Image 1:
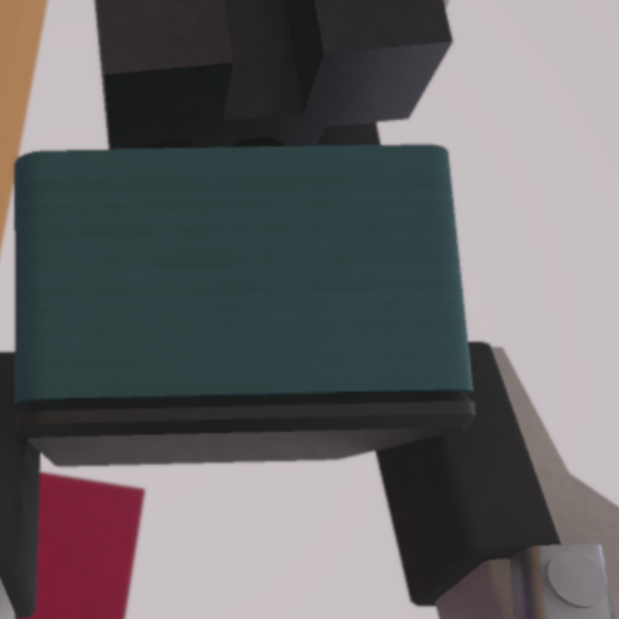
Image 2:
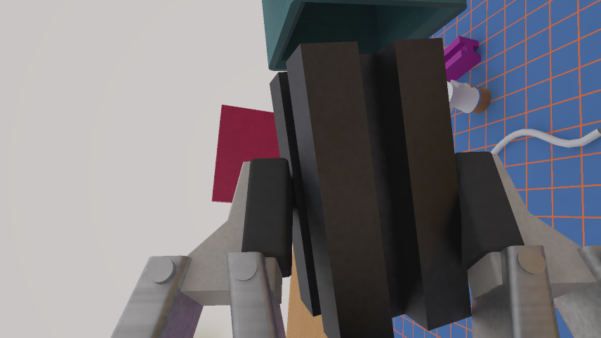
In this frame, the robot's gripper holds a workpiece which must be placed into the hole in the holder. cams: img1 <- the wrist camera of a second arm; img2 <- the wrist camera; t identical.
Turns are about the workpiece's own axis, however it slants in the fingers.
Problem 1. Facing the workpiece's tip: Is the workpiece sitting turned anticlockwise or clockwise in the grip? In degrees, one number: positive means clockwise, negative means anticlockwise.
-18.6
